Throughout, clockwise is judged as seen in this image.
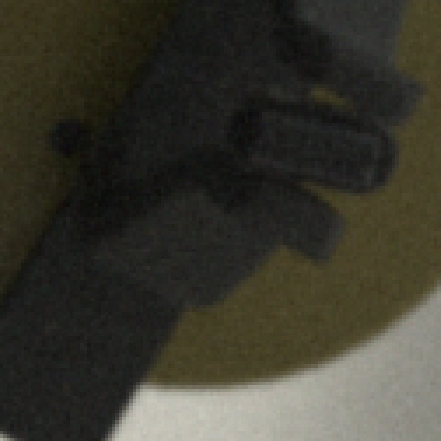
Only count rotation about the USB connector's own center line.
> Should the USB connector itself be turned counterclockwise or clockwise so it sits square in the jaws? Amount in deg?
15° clockwise
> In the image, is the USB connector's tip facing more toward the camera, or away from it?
toward
